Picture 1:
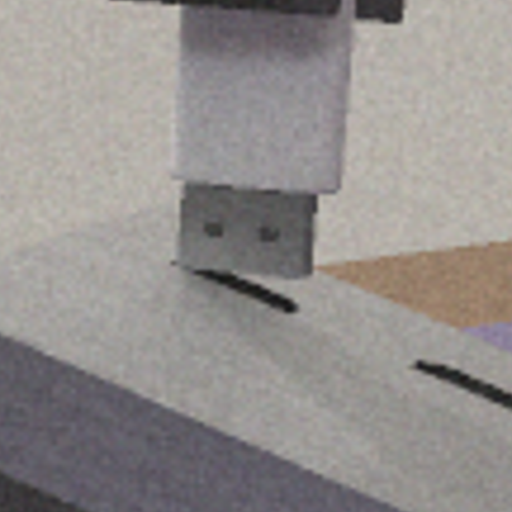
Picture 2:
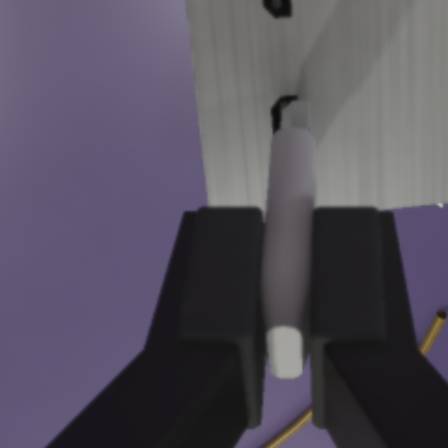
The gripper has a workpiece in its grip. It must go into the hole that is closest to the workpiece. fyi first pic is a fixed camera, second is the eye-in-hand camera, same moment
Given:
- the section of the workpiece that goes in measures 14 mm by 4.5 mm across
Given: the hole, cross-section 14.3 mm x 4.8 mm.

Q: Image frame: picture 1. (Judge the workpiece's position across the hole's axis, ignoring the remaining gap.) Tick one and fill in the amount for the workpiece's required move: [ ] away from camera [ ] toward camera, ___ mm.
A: Away from camera, 2.0 mm
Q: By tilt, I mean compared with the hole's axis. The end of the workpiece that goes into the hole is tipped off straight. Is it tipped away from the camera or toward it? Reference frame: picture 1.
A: toward
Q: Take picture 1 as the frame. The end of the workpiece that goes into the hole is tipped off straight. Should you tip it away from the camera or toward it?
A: away
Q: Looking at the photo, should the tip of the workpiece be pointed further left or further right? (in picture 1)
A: It should be pointed further left.
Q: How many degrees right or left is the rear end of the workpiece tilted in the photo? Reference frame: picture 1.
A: 12° left.
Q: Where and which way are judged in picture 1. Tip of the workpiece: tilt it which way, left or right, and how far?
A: 12° to the left
